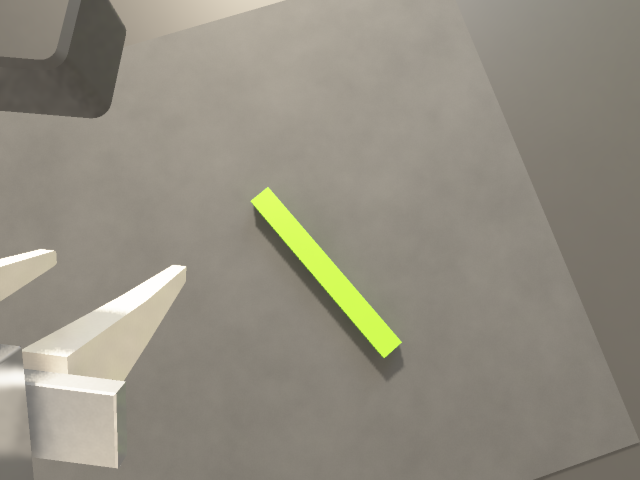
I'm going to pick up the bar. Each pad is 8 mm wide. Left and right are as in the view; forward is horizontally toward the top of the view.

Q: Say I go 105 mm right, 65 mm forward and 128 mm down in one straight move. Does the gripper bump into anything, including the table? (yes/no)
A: yes
